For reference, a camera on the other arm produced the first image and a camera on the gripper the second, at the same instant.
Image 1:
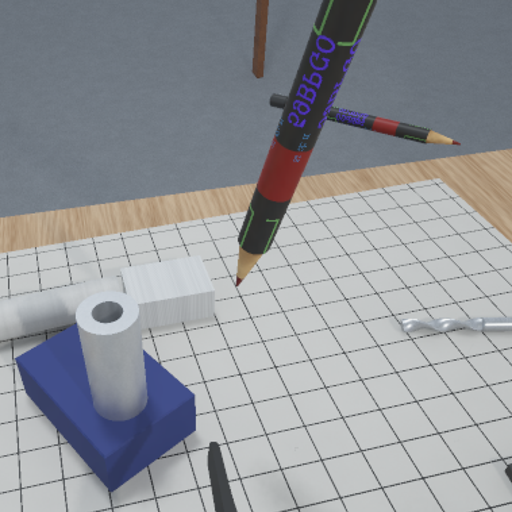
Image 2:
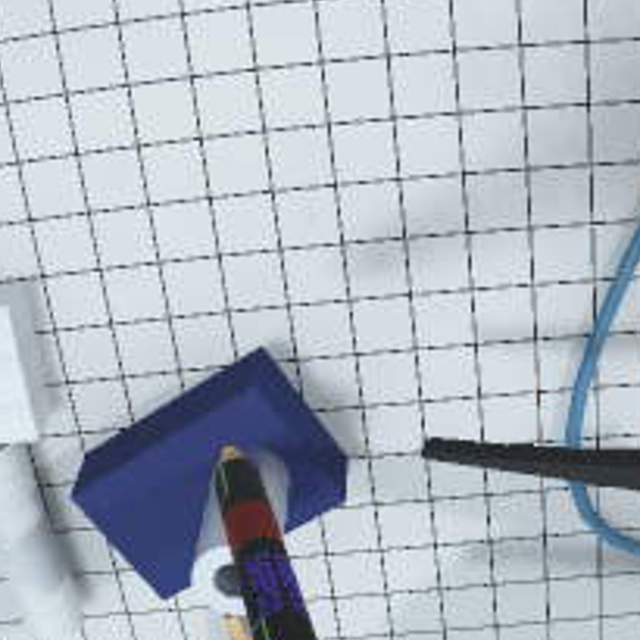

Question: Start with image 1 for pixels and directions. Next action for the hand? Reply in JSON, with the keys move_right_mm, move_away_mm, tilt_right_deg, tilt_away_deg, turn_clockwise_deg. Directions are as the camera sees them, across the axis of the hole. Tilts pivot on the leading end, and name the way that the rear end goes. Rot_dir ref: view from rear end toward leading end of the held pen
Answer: {"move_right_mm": -39.4, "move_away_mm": -2.4, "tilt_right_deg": -10, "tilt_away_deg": 12, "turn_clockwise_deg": 0}
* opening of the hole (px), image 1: [107, 312]
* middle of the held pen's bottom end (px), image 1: [237, 285]
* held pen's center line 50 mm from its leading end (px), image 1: [289, 152]
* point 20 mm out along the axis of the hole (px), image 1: [99, 260]
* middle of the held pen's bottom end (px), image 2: [226, 443]
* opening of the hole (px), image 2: [234, 581]
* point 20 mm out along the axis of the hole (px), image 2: [225, 637]
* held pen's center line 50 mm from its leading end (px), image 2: [258, 551]
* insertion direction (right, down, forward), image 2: [-0.06, -0.55, 0.83]
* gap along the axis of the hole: 6 mm
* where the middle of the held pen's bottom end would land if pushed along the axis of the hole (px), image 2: [230, 427]
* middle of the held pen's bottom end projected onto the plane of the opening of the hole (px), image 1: [236, 300]
